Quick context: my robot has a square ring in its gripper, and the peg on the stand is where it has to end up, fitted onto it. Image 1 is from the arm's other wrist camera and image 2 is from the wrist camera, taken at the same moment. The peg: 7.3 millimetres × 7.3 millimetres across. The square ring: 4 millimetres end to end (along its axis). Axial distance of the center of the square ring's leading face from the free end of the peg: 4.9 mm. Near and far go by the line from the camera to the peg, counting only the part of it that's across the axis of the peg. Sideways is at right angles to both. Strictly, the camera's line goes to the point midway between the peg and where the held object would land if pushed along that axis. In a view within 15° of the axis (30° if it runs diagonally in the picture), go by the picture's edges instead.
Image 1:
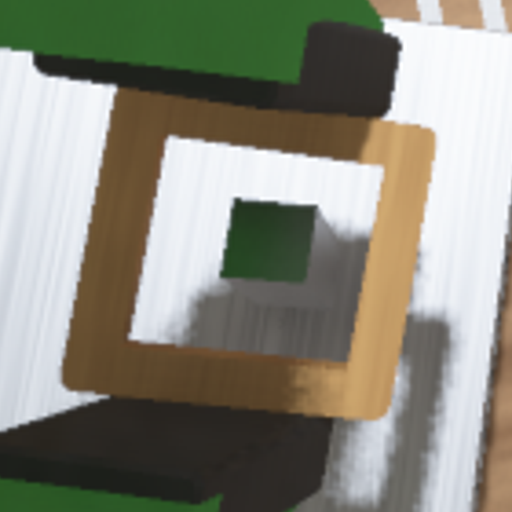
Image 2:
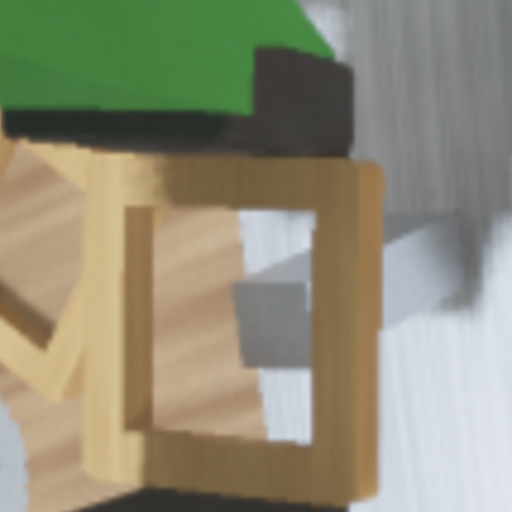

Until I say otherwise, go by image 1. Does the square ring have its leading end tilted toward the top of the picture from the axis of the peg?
yes

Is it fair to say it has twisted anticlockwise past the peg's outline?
No

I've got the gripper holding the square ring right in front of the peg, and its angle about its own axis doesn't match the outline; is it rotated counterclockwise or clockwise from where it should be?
It's rotated 2° clockwise from where it should be.

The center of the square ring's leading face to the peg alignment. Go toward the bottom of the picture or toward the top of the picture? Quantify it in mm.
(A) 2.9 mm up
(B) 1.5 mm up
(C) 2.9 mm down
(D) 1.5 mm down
B

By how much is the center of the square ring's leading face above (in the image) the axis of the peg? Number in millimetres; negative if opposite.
-1.5

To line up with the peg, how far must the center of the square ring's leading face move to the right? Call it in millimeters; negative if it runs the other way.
+0.1
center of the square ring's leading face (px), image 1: (260,250)
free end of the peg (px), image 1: (269,240)
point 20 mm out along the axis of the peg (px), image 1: (241,211)
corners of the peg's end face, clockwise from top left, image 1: (232,197), (317,205), (305,284), (219,276)
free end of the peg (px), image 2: (273,326)
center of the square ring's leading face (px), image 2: (242,323)
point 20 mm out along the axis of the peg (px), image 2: (146,391)
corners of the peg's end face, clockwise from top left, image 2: (231,283), (306,283), (317,370), (242,369)
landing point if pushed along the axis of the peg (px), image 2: (271,309)
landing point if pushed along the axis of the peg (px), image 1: (266,256)
